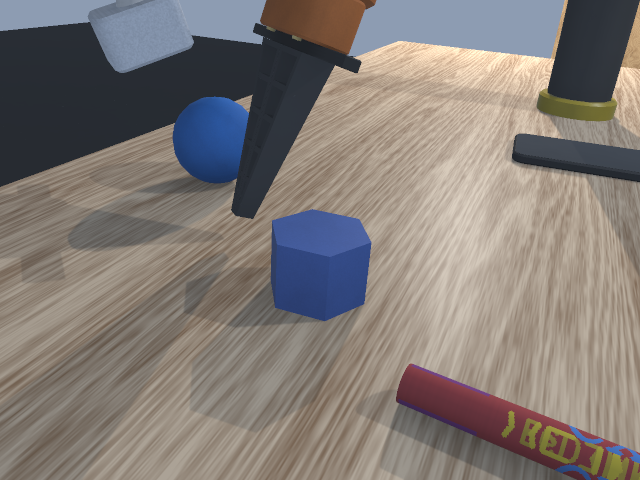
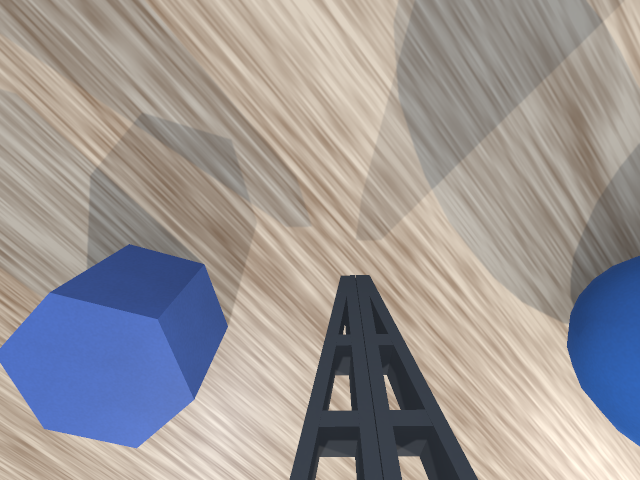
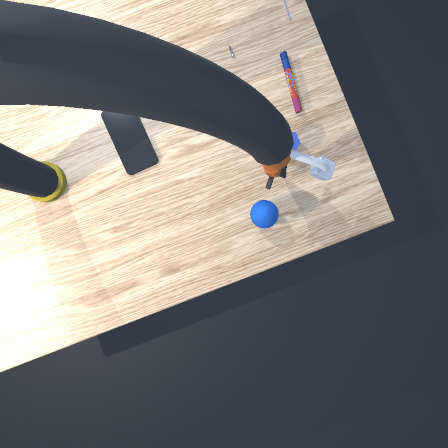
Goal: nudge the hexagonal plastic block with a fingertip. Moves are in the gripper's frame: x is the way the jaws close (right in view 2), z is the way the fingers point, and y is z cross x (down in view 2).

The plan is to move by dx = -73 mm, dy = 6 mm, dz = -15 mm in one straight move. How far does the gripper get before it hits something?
About 40 mm

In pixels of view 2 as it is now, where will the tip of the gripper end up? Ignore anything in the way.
[95, 346]

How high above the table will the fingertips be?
28 mm
